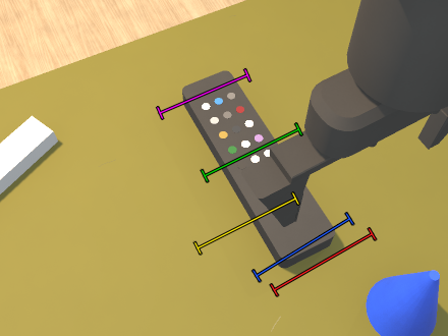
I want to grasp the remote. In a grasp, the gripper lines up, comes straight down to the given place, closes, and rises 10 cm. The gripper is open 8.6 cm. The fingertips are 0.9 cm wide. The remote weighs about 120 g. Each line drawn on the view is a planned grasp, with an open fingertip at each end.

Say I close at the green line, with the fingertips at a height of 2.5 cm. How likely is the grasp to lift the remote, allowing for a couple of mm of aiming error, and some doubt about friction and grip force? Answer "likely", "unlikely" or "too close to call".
unlikely
